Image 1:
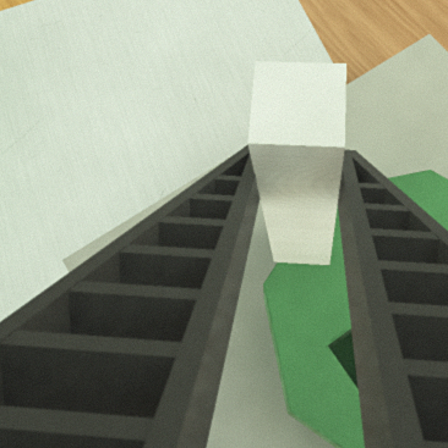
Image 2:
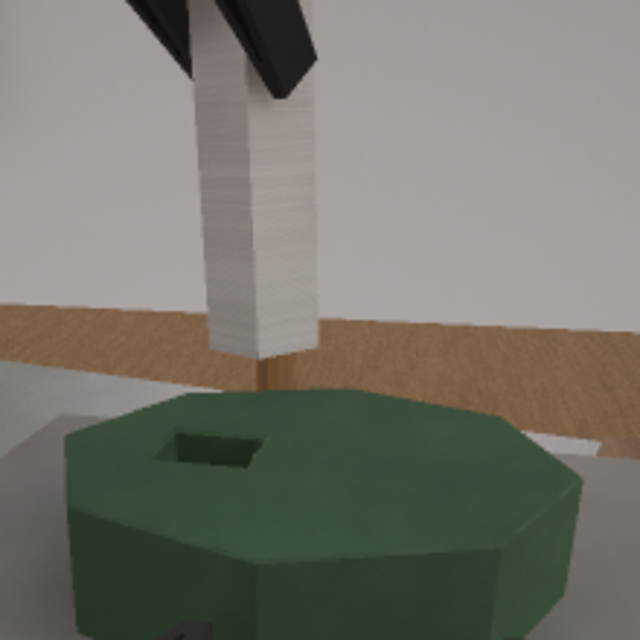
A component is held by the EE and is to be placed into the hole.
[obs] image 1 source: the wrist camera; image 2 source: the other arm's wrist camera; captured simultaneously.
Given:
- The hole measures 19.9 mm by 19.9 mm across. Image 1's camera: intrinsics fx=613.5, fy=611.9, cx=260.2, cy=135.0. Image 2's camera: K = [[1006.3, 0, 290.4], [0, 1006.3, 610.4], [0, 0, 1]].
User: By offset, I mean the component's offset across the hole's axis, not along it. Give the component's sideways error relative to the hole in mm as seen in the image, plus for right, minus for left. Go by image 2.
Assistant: +12.6 mm

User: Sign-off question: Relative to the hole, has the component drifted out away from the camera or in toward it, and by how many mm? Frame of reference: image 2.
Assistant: Out away from the camera, 40.9 mm

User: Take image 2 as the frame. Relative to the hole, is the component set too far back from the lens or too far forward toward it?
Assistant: Too far back from the lens, 40.9 mm.

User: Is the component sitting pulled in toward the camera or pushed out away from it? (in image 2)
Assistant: Pushed out away from the camera, 40.9 mm.

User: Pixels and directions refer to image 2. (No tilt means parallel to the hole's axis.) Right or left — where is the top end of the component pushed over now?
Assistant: It is pushed over to the left.

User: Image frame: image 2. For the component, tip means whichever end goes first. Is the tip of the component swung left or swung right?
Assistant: It's swung right.

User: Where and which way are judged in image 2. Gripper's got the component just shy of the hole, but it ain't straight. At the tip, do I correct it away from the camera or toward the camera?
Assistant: Away

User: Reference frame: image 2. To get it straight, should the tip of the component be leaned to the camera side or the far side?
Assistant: Lean it 1.9° to the far side.
